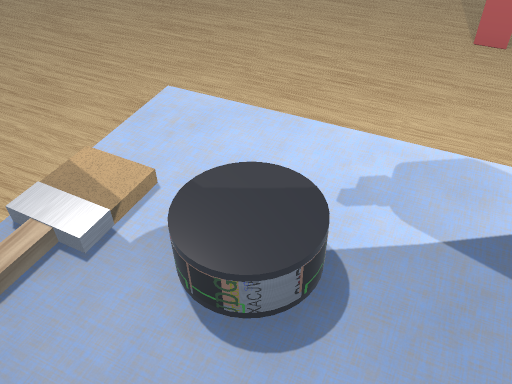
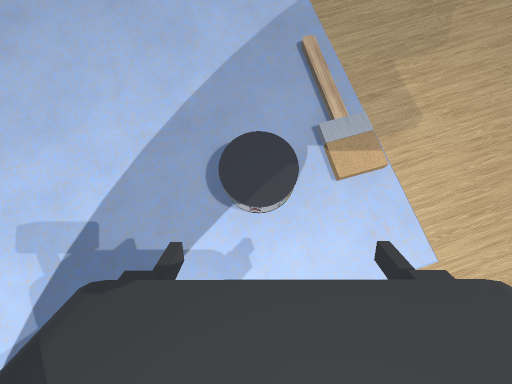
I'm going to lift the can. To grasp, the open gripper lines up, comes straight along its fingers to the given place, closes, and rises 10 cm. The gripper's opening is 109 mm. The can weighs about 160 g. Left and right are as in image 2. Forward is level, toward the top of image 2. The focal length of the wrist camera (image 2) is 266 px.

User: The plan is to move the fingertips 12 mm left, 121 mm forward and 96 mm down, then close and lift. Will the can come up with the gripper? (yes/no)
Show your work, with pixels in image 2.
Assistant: Open fingertips: [206, 138] and [311, 136]
Their height above the table: 47 mm
Way in: clear.
Between the pads: nothing. They close 10 mm short of it.
Answer: no
